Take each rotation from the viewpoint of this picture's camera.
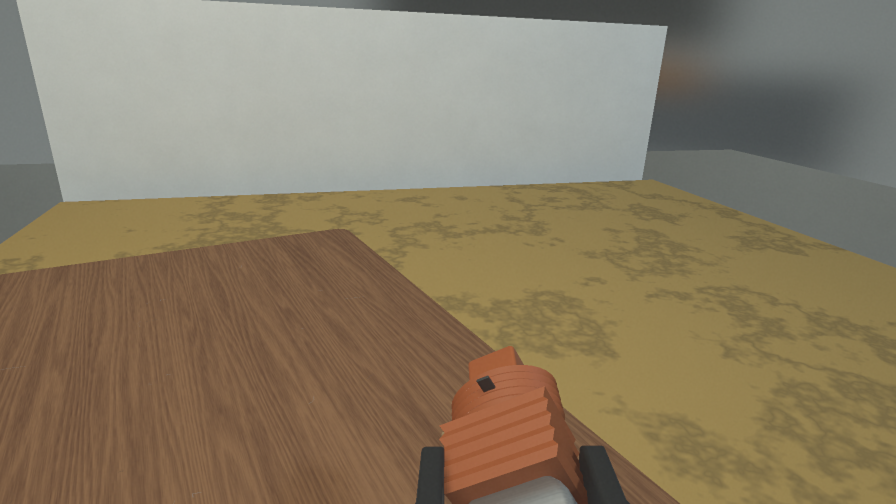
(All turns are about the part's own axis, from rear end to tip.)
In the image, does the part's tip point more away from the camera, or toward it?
Away
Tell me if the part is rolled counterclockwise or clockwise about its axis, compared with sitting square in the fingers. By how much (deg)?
Counterclockwise, 26°
